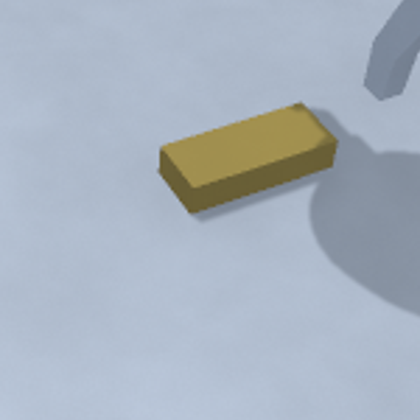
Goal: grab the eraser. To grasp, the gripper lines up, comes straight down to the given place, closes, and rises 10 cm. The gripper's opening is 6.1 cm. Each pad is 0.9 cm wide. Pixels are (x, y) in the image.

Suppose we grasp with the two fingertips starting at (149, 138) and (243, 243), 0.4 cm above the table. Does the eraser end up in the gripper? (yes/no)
yes
